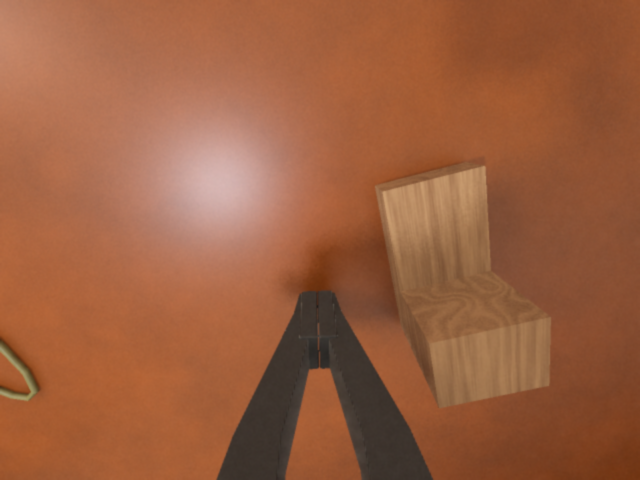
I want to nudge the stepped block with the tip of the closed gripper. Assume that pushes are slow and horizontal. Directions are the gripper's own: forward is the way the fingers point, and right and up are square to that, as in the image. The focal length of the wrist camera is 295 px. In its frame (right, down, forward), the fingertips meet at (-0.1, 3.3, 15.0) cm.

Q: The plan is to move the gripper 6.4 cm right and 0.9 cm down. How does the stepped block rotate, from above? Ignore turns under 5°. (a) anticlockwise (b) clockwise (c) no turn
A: a

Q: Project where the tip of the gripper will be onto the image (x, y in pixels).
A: (440, 315)

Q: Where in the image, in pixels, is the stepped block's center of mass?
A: (450, 292)
